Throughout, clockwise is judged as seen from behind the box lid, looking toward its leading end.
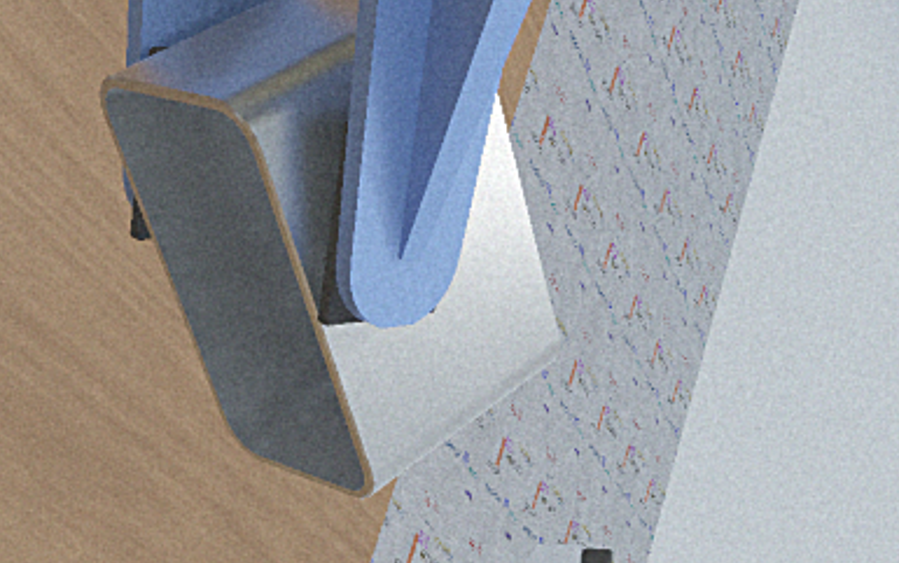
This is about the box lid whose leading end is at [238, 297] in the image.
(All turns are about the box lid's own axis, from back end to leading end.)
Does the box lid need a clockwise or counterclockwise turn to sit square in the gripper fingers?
counterclockwise
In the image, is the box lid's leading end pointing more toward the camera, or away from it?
toward
